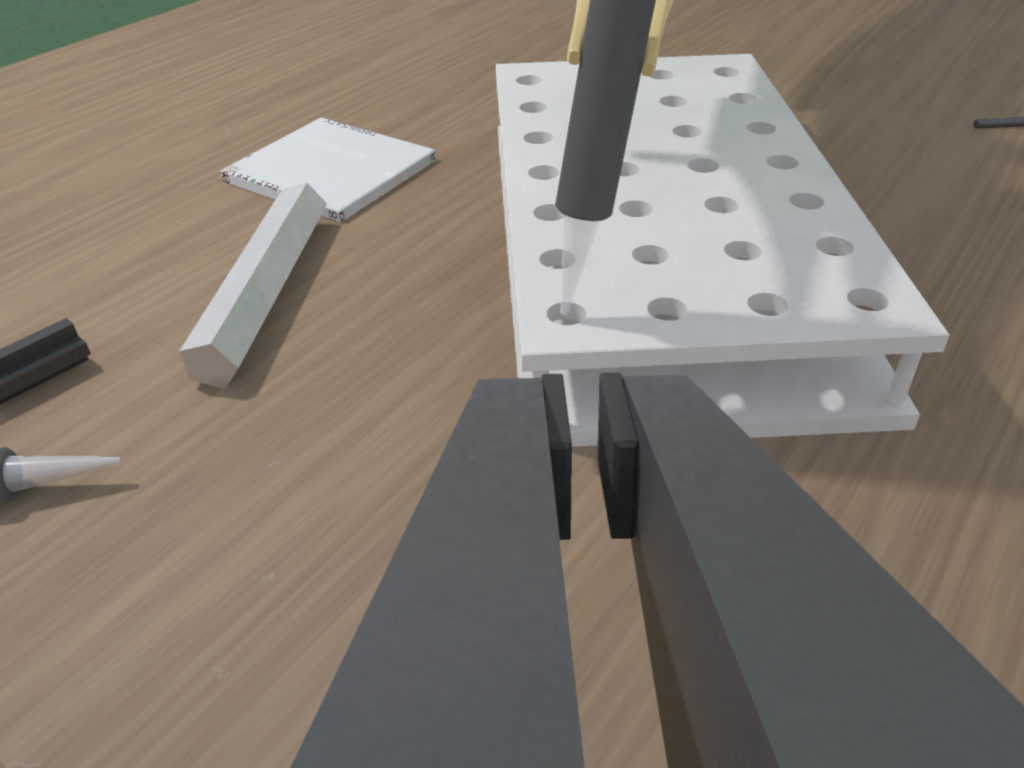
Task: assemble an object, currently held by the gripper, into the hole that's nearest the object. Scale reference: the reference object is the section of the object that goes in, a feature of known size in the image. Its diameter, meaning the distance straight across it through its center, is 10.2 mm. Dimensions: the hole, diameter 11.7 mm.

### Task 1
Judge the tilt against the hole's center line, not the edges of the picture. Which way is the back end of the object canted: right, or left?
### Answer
It's canted right.
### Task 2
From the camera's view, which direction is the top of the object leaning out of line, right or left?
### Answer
Right
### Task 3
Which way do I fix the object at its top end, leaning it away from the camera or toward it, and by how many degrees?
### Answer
Toward the camera, 12°
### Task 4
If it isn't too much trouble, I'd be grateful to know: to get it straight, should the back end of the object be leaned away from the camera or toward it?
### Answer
Toward
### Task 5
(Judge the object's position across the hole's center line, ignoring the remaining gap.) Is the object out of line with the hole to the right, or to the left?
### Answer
left
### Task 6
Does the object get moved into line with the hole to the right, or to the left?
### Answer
right
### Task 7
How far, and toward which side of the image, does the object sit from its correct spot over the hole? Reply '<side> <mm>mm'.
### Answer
left 1mm
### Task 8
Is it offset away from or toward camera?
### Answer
Toward
